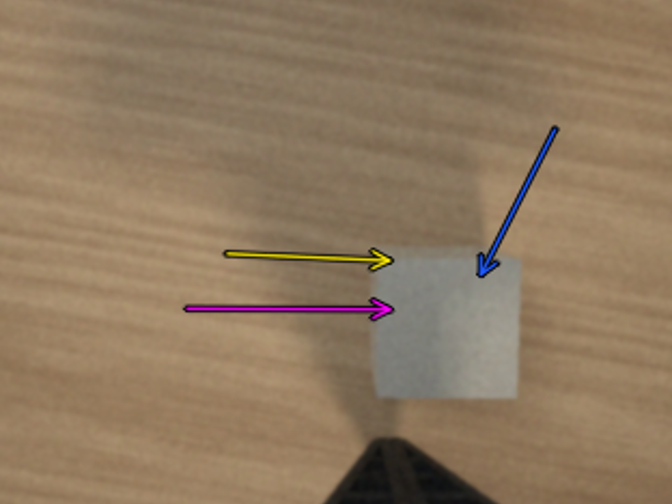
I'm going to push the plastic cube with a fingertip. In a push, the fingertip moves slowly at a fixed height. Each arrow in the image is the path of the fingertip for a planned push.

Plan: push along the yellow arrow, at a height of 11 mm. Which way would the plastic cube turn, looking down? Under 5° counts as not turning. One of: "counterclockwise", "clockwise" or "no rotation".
clockwise

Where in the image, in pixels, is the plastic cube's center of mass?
[437, 315]

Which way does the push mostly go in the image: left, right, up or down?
right
